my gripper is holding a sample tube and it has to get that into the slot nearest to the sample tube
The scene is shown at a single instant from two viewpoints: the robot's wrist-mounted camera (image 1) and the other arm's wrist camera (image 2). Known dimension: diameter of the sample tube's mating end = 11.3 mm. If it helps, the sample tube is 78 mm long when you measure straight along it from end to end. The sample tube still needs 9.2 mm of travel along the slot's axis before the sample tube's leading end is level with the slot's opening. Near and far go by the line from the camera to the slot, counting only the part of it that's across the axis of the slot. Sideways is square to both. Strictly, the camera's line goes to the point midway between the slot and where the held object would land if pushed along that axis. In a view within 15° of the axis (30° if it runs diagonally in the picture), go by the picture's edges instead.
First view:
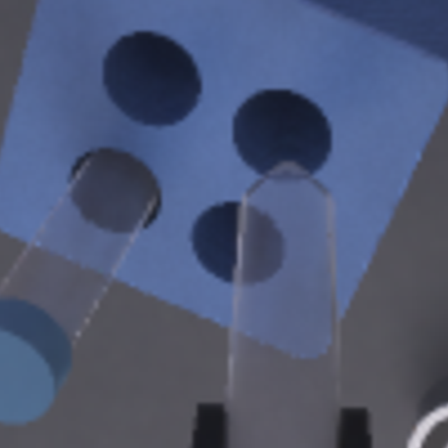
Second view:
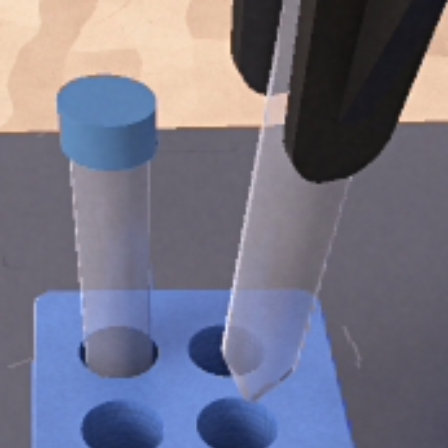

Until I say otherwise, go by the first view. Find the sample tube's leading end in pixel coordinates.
(288, 170)
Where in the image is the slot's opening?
(281, 136)
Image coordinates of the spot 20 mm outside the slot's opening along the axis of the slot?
(246, 212)
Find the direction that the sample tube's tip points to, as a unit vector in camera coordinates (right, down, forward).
[0.02, -0.60, 0.80]
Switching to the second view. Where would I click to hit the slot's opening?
(237, 425)
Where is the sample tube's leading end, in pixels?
(250, 394)
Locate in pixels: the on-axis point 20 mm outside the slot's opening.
(245, 326)
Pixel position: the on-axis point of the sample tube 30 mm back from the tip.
(283, 251)
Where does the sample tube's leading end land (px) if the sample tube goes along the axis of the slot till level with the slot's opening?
(246, 437)
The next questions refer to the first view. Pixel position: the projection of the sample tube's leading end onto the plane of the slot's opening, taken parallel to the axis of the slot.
(303, 136)
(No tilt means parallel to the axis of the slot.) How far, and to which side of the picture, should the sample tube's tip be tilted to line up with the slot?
11° to the right
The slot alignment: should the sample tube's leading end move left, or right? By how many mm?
Left, 3 mm
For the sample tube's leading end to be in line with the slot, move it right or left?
Left
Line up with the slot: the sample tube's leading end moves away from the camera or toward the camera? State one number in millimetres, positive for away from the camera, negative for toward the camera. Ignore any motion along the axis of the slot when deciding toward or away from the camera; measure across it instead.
+1
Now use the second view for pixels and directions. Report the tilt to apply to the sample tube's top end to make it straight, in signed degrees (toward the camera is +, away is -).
-10°
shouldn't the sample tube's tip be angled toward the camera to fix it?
yes
